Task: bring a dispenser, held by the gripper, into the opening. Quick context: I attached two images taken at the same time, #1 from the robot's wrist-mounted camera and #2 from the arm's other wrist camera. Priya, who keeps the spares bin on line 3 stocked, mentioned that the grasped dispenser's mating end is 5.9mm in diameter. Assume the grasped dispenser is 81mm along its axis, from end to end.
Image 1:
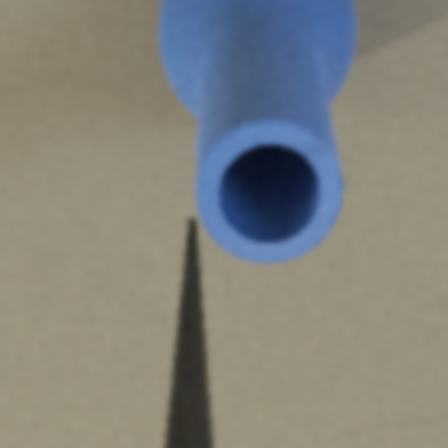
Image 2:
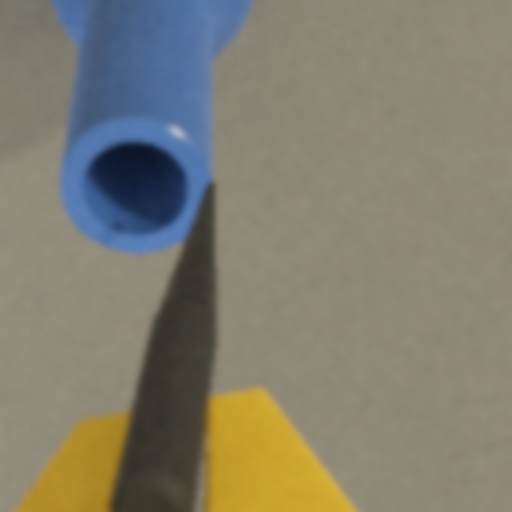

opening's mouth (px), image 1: (269, 194)
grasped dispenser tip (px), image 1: (192, 220)
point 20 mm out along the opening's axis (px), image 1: (274, 262)
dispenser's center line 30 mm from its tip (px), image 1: (190, 387)
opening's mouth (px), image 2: (135, 189)
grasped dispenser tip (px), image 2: (210, 186)
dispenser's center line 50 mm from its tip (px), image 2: (180, 350)
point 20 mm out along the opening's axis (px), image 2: (129, 278)
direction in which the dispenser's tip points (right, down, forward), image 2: [0.05, -0.46, 0.89]
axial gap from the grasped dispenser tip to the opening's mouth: 5.3 mm
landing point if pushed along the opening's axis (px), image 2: (210, 164)
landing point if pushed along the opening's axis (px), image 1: (193, 203)
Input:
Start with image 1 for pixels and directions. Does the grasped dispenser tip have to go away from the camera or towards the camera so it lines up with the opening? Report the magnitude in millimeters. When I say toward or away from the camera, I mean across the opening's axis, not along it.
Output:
towards, 0.9 mm
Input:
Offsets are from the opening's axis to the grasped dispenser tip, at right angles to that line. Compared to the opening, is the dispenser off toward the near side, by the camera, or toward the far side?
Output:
Toward the far side, 0.9 mm.
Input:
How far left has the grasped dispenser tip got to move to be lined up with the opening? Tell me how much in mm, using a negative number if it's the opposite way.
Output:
-9.6
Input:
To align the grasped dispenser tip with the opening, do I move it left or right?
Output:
right
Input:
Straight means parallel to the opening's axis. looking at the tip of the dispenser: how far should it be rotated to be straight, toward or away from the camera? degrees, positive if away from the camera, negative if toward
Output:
+13°
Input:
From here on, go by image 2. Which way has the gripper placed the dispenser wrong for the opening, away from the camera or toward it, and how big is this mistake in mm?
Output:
Toward the camera, 3.8 mm.
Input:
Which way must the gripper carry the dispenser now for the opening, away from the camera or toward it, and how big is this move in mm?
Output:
Away from the camera, 3.8 mm.
